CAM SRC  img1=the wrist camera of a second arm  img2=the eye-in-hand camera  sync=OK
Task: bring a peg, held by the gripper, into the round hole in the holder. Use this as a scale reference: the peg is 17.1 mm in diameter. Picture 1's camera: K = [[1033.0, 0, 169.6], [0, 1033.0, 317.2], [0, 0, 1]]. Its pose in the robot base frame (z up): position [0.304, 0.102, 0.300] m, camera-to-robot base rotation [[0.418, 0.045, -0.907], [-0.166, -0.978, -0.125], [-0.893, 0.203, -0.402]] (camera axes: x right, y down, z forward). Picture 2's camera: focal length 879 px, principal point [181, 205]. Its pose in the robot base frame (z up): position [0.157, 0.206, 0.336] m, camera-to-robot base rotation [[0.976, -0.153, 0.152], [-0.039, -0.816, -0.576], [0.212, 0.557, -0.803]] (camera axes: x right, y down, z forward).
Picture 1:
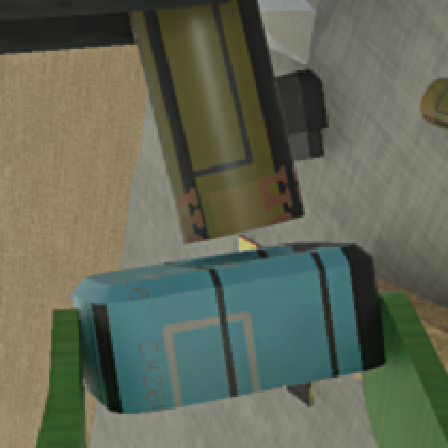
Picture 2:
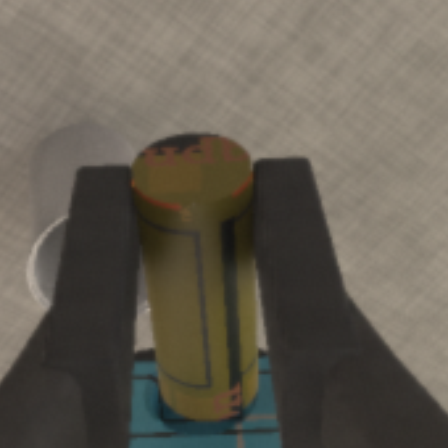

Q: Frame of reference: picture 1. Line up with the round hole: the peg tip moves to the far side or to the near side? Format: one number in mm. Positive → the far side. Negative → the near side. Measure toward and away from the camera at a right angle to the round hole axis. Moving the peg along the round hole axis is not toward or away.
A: 1.8
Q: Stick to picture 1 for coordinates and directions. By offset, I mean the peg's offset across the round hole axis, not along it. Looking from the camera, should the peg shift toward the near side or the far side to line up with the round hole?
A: Far side
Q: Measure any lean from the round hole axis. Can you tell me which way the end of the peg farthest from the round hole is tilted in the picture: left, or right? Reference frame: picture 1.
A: Left
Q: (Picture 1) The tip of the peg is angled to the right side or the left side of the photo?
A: It is angled to the right side.
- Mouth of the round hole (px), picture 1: [250, 255]
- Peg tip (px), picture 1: [244, 229]
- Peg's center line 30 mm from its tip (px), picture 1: [193, 10]
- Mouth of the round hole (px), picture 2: [200, 392]
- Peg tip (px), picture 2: [208, 380]
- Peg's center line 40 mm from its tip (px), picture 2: [193, 198]
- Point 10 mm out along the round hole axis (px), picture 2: [198, 350]
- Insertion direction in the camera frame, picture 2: [0.04, 0.83, 0.56]
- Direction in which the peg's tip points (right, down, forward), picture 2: [0.07, 0.78, 0.62]
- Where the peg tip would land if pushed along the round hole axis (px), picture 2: [209, 395]
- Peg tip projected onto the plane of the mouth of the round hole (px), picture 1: [247, 256]
